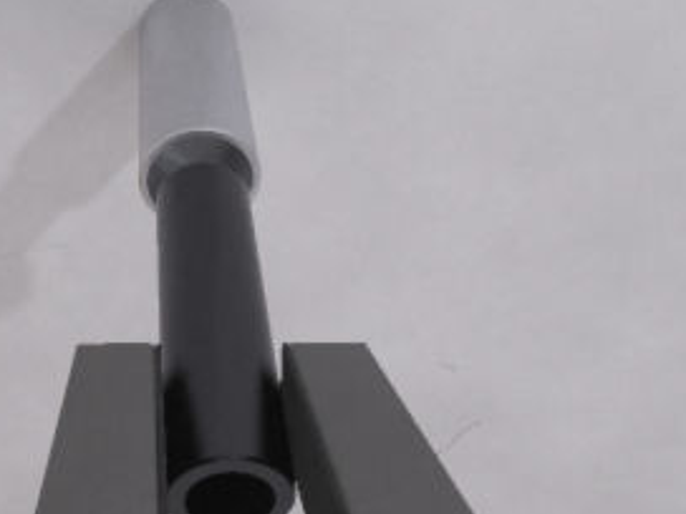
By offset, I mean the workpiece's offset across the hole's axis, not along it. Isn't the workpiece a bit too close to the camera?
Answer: Yes
